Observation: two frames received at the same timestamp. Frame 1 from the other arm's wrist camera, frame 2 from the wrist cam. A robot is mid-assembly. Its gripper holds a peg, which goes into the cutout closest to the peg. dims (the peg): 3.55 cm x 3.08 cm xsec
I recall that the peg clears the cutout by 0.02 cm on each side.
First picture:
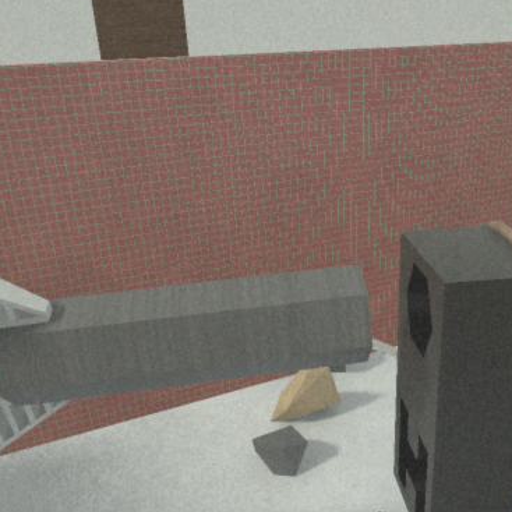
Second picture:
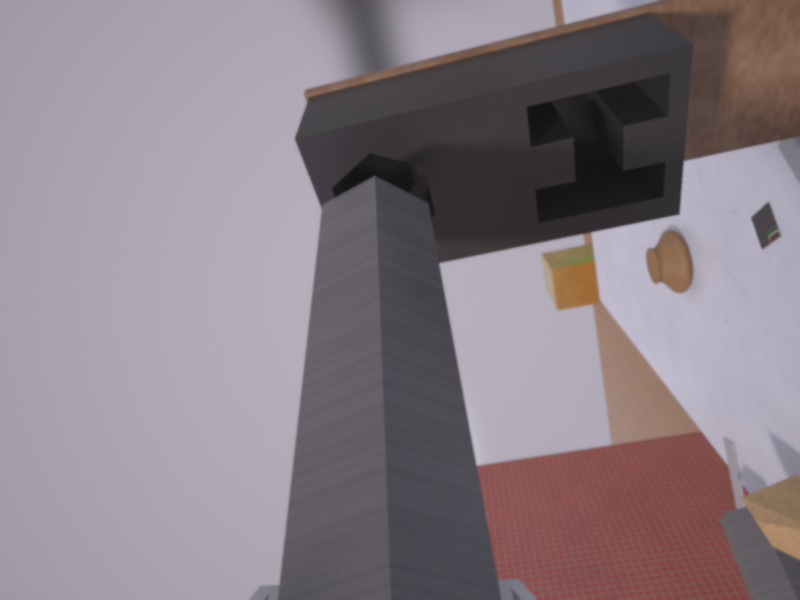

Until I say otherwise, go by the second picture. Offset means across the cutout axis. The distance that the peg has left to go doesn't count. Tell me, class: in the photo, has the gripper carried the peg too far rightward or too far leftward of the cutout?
It has carried it too far leftward.
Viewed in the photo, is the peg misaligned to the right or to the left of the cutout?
Left
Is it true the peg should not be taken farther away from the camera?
No
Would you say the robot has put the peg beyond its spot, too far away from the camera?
No
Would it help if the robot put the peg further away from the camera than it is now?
Yes
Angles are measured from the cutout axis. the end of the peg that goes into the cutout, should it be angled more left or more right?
right
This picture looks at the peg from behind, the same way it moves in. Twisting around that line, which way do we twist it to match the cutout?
Counterclockwise.
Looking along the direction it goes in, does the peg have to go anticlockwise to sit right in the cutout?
Yes
